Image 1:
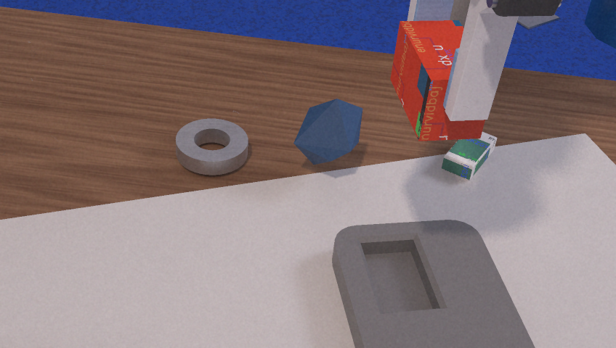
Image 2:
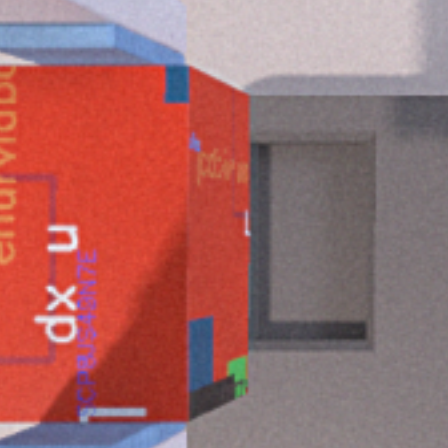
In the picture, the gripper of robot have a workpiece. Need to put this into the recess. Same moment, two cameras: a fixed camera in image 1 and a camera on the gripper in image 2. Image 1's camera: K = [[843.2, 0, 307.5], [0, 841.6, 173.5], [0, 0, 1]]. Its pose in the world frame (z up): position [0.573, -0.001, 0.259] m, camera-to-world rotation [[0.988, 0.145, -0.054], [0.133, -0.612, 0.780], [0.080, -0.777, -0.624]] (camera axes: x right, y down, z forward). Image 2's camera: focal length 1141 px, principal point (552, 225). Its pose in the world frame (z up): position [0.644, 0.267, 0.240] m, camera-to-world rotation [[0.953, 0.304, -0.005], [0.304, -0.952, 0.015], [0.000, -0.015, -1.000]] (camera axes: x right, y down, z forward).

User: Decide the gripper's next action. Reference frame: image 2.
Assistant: It's lined up and straight, so slide it straight in.
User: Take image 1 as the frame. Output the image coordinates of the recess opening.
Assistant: (399, 271)
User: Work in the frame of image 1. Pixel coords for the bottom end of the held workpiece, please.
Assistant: (433, 107)
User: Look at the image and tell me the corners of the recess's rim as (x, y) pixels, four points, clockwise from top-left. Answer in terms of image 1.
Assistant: (361, 239), (414, 236), (441, 304), (383, 309)
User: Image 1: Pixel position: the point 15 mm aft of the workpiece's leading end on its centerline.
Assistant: (440, 71)
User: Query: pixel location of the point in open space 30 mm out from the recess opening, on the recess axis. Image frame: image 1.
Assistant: (410, 217)
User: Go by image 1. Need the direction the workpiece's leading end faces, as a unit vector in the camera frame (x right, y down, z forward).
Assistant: [-0.08, 0.78, 0.62]
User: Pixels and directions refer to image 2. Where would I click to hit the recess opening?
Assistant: (305, 241)
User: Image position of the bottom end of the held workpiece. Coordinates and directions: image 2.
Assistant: (163, 243)
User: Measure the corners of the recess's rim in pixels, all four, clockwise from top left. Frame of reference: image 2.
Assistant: (246, 141), (365, 141), (365, 341), (245, 341)
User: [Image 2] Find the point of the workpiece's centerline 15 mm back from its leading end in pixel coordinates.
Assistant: (118, 243)
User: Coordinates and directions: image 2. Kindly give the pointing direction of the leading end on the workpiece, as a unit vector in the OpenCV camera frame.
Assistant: [0.00, 0.02, 1.00]
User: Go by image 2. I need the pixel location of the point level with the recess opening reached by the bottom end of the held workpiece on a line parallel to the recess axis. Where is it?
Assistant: (303, 243)
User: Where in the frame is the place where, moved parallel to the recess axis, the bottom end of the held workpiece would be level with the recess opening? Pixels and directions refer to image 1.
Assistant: (399, 271)
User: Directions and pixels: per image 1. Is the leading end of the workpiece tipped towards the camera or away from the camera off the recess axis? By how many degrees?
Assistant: 0 degrees
